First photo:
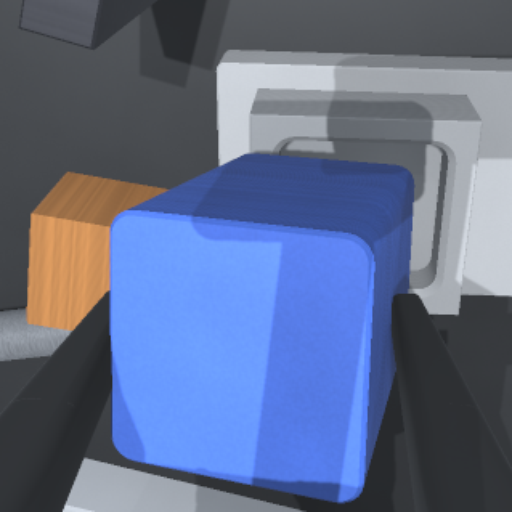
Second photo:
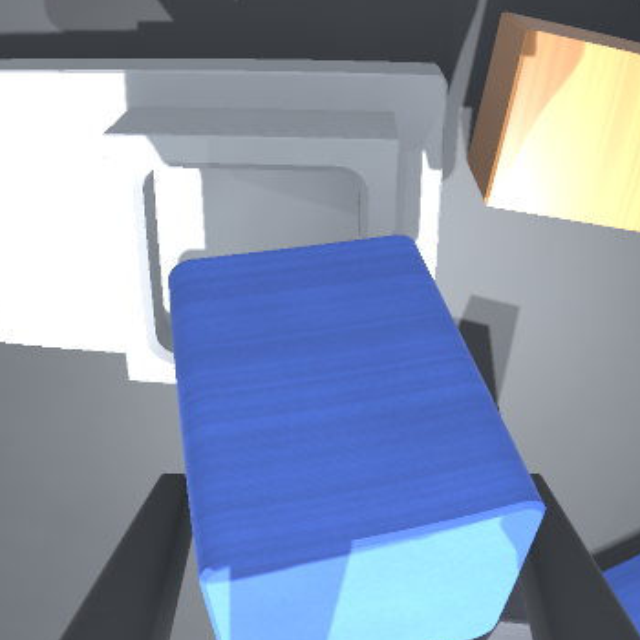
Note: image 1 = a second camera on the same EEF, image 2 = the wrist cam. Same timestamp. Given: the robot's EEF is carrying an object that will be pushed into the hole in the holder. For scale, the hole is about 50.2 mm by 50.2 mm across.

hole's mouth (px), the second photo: [250, 273]
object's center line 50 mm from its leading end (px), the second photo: [352, 539]
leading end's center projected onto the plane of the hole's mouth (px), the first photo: [320, 209]
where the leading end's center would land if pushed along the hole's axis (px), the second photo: [302, 288]
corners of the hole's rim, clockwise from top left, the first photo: [278, 142], [451, 147], [435, 293], [277, 288]
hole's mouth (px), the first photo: [360, 221]
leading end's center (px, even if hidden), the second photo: [296, 336]
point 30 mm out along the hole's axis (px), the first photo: [365, 278]
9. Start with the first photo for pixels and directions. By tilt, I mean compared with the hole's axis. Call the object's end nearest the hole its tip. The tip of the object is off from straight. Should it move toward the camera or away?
toward
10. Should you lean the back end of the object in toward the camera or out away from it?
away
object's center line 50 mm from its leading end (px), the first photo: [258, 323]
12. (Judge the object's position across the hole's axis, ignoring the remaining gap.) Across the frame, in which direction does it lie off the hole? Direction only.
left
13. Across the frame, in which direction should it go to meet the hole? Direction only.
right
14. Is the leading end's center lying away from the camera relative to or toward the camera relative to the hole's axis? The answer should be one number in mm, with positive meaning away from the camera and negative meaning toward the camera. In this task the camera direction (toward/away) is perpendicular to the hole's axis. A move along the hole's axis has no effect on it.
-4.4
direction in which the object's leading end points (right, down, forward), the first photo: [0.24, -0.12, 0.96]
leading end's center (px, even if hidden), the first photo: [319, 247]
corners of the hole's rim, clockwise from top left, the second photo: [139, 169], [360, 175], [354, 365], [156, 356]
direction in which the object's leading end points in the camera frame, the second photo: [-0.23, -0.51, 0.83]
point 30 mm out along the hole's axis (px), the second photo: [232, 340]
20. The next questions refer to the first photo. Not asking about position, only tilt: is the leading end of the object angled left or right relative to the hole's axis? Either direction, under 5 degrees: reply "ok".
right
